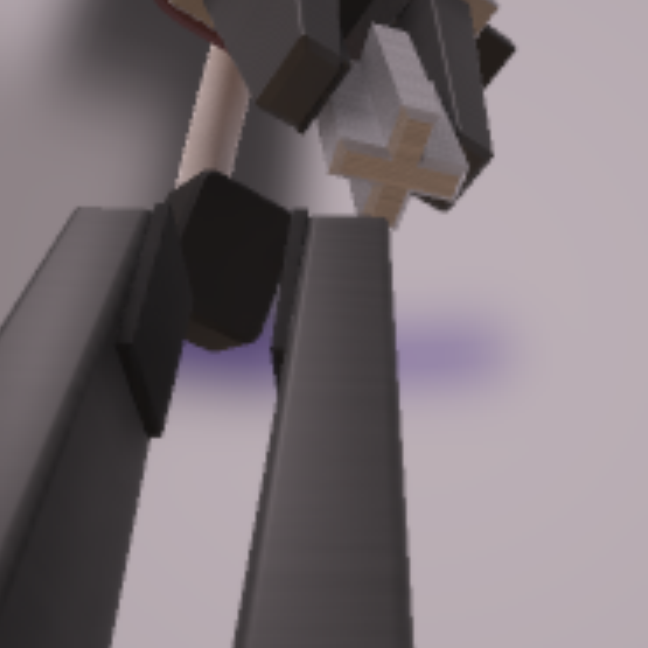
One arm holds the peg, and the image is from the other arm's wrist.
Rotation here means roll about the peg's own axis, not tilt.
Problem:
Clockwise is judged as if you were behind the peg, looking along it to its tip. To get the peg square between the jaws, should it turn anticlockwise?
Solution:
Yes
